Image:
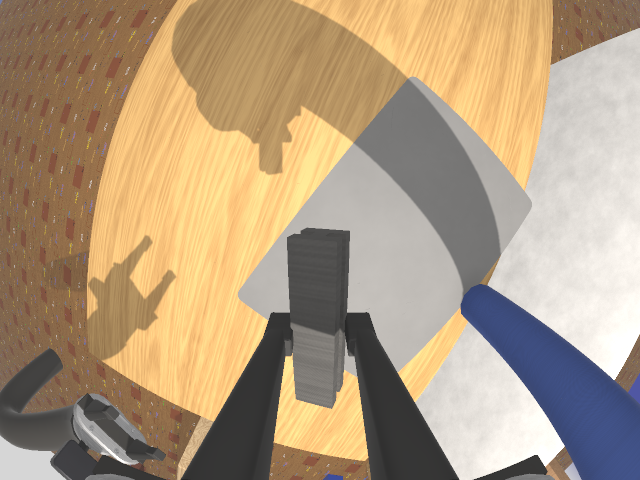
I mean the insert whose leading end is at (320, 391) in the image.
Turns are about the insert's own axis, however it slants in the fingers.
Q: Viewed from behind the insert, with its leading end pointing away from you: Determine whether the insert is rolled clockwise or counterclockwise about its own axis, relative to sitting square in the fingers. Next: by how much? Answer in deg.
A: Clockwise, 20°
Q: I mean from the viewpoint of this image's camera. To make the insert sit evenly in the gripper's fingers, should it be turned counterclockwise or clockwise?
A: Counterclockwise
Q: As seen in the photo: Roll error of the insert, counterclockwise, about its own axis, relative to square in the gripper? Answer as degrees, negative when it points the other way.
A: -20
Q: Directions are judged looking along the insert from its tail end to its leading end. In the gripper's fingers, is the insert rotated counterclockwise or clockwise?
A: Clockwise
